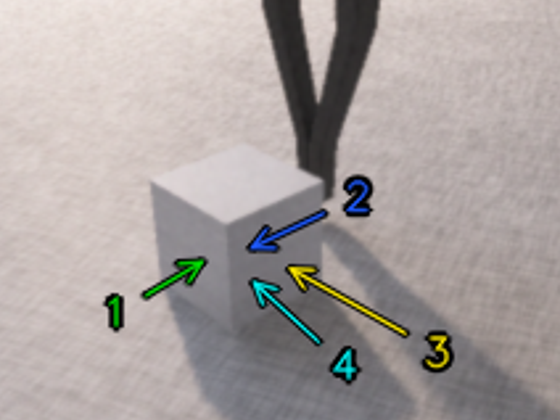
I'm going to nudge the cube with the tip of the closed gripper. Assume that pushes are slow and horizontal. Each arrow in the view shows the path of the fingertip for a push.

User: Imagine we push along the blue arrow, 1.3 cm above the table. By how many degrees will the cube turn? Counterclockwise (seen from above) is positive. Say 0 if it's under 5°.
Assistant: 0
